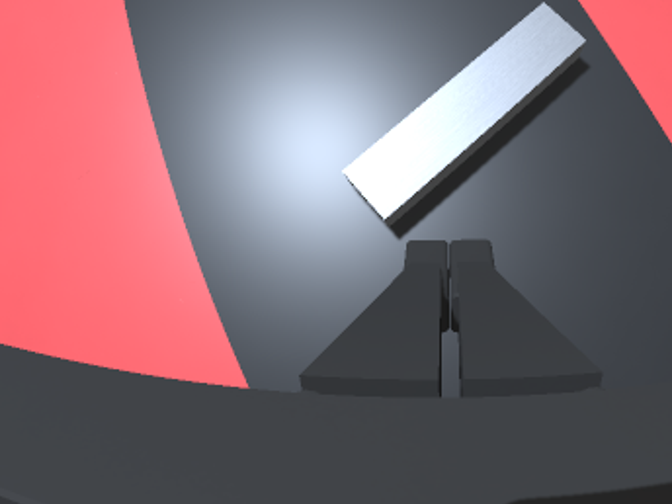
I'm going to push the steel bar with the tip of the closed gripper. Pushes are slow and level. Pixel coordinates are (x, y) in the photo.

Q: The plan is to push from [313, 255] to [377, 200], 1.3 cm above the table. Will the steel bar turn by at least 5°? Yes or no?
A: No
